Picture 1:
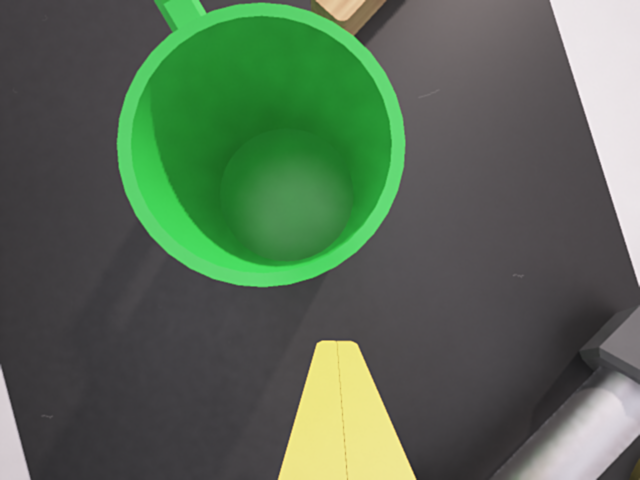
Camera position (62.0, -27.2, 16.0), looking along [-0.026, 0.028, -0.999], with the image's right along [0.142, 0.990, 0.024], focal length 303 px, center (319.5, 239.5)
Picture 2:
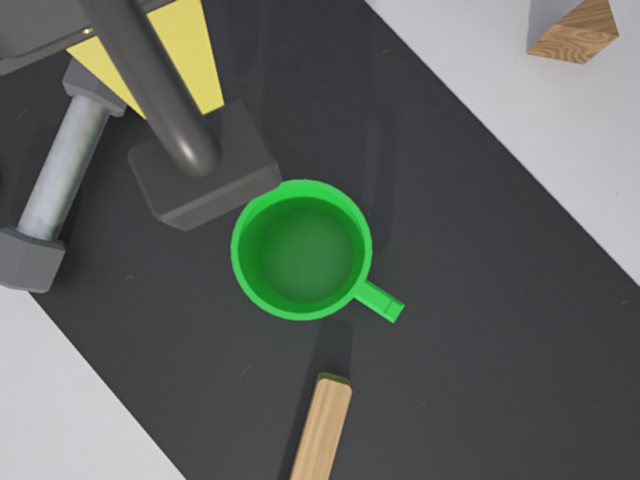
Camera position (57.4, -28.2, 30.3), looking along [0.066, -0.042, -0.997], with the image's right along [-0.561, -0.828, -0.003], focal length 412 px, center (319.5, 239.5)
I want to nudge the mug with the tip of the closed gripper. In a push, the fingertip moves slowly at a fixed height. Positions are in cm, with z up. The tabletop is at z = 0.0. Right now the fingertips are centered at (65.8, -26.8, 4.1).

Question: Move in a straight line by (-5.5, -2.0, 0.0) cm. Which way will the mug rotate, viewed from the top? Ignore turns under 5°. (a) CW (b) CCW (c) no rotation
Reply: a
